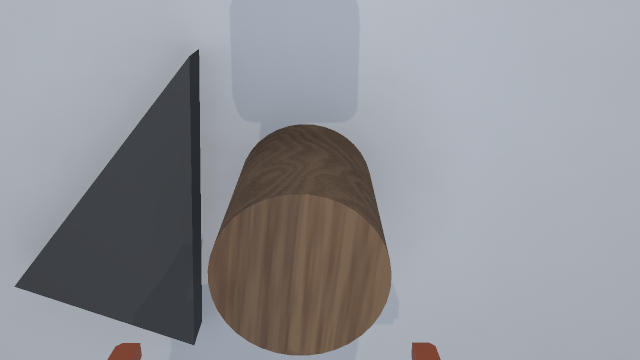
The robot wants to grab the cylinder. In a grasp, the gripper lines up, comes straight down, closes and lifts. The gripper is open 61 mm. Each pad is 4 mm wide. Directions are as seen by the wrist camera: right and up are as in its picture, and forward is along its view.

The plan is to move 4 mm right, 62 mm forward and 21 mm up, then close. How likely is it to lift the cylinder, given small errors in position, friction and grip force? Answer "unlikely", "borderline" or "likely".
likely
